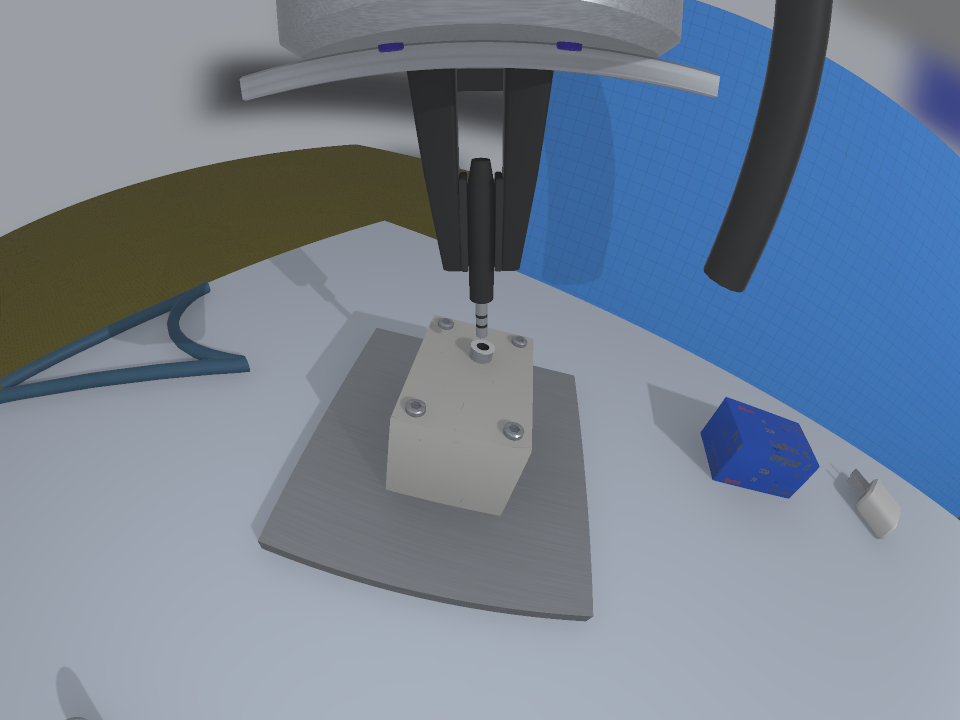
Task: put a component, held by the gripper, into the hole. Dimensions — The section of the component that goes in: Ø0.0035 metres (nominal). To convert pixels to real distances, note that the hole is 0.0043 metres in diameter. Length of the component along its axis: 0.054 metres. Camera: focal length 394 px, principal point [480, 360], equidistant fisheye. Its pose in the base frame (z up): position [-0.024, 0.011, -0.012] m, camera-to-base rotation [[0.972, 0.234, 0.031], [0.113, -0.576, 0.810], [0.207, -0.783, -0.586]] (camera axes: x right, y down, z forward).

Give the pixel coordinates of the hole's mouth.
[483, 346]

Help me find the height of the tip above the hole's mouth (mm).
7.1

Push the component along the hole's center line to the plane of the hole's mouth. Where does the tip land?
[477, 354]

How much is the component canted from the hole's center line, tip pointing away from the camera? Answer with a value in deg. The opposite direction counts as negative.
+7

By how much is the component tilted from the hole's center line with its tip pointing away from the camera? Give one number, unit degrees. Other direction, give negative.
+7

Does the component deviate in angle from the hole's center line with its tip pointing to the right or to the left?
right

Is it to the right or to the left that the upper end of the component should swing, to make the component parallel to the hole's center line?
right

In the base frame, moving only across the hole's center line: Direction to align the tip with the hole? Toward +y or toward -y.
+y

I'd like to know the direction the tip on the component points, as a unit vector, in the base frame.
[0.20, 0.11, -0.97]

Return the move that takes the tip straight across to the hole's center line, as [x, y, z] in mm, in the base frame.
[1.4, 5.0, 0.0]

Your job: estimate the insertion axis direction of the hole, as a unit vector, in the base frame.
[0.00, 0.00, -1.00]

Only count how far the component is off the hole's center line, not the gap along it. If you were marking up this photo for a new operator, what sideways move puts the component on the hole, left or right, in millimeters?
Right, 1.2 mm

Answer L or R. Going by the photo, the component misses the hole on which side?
L

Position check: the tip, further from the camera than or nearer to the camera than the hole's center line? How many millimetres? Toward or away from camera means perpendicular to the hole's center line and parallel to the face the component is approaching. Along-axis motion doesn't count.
5.1 mm nearer

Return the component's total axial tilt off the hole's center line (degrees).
13
